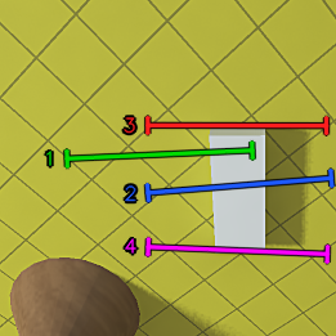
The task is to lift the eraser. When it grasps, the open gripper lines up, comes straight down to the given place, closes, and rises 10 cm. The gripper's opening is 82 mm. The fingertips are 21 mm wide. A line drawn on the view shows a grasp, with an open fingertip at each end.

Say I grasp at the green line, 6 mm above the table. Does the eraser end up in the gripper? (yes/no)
no
